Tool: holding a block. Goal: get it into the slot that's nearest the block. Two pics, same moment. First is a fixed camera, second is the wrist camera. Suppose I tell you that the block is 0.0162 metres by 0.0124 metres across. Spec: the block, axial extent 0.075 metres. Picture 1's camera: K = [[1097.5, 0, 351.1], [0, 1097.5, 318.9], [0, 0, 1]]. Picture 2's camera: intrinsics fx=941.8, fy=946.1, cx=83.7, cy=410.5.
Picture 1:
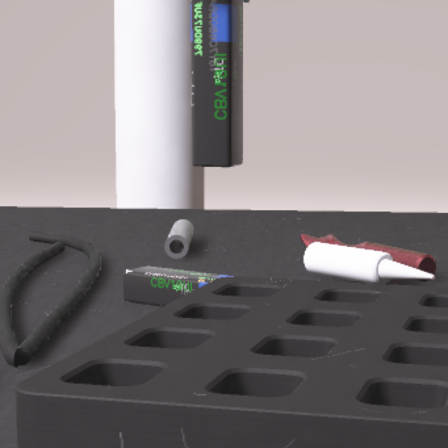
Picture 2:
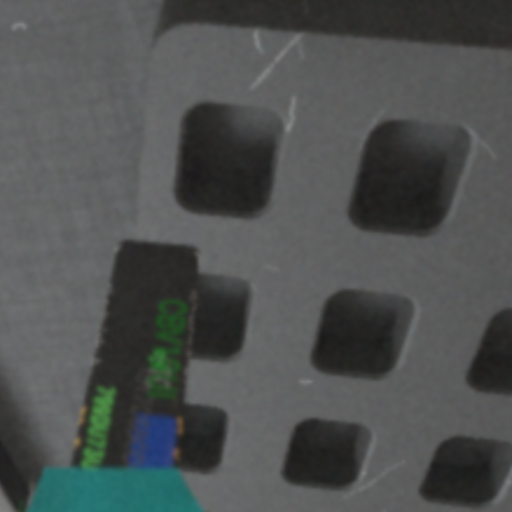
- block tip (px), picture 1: [217, 165]
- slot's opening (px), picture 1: [247, 289]
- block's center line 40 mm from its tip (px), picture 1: [217, 31]
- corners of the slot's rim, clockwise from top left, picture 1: [211, 294], [230, 283], [282, 285], [266, 297]
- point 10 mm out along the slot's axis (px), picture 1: [248, 258]
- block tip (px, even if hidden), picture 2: [156, 285]
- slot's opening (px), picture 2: [229, 162]
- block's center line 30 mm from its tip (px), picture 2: [134, 422]
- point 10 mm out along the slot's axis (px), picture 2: [227, 191]
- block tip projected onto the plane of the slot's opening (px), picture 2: [175, 158]
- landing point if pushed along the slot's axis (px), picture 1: [218, 288]

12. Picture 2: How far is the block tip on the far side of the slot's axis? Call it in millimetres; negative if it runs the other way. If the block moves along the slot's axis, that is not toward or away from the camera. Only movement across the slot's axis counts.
+0.3

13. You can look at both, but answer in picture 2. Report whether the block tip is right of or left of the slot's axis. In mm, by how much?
left, 9.7 mm

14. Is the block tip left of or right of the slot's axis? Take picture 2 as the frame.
left
